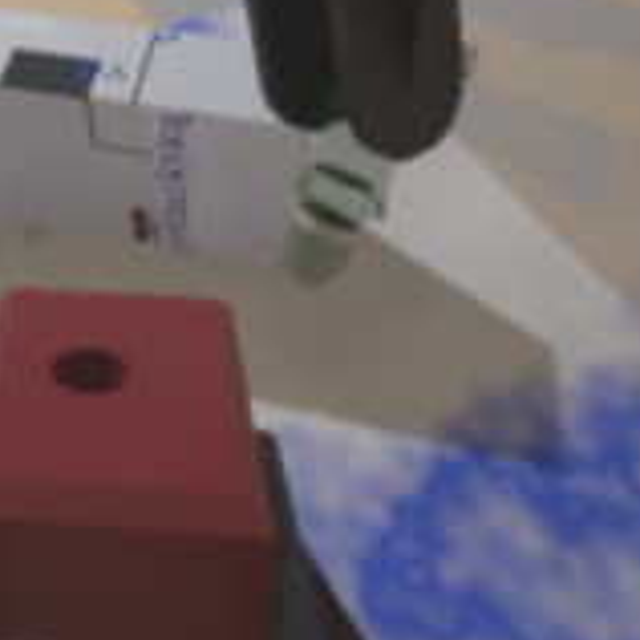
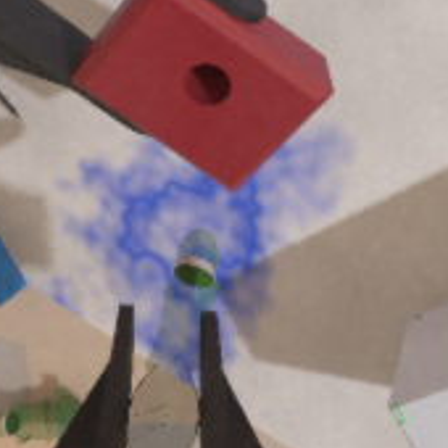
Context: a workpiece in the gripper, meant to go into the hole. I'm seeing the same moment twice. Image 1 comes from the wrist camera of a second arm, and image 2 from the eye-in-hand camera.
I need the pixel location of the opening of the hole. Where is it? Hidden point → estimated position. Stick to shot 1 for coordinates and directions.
(89, 370)

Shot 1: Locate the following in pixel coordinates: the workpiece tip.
(304, 278)

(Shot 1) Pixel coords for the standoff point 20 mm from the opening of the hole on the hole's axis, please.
(92, 189)

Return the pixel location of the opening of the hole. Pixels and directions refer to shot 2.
(207, 85)

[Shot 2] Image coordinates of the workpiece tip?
(202, 235)

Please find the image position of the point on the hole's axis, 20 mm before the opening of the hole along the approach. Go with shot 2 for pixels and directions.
(200, 153)

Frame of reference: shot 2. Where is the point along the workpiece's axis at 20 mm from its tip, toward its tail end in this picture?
(178, 343)

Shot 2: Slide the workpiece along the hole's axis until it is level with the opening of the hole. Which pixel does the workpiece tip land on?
(203, 227)

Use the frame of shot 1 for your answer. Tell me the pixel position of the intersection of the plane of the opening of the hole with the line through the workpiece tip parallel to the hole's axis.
(303, 295)

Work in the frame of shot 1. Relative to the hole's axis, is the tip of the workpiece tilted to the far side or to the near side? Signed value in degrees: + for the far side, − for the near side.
-5

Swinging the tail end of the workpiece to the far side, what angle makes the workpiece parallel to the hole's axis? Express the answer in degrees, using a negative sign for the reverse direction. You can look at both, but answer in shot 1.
-5

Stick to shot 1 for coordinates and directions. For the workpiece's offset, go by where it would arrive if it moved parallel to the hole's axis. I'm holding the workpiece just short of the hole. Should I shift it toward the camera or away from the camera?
I should shift it toward the camera.

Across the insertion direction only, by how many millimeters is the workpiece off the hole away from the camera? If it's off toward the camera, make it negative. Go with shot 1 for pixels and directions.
+20.1 mm

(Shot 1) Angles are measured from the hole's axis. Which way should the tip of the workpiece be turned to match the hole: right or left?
Right

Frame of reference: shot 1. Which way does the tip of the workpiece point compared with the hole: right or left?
Left
